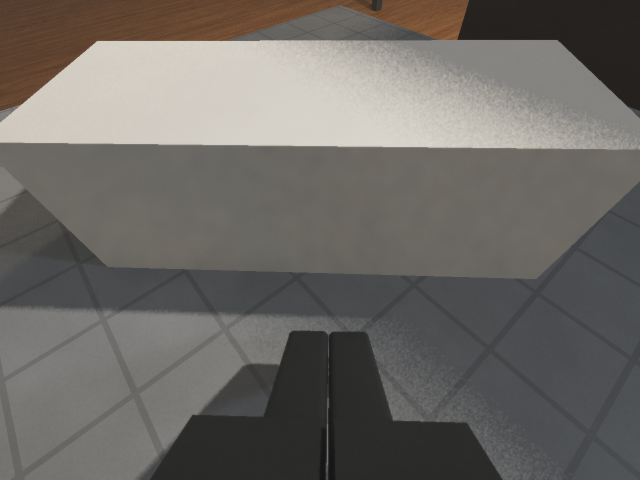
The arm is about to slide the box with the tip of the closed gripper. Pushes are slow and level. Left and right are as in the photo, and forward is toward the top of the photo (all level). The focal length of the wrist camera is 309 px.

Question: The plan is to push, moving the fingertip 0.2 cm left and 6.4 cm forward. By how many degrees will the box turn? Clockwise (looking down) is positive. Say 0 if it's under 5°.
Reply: 0

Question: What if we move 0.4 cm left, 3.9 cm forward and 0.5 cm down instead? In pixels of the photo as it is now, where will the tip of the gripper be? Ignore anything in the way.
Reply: (316, 258)

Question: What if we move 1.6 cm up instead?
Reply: (328, 330)

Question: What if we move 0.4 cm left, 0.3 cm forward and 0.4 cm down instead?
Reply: (315, 343)
